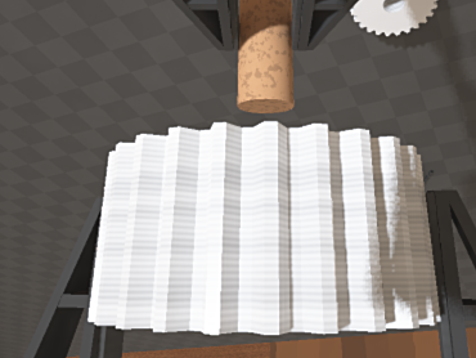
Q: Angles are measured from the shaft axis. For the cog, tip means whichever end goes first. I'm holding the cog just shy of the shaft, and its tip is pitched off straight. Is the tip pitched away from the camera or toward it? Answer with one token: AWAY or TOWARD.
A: AWAY

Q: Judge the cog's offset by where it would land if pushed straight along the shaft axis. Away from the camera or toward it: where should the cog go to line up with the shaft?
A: Away from it
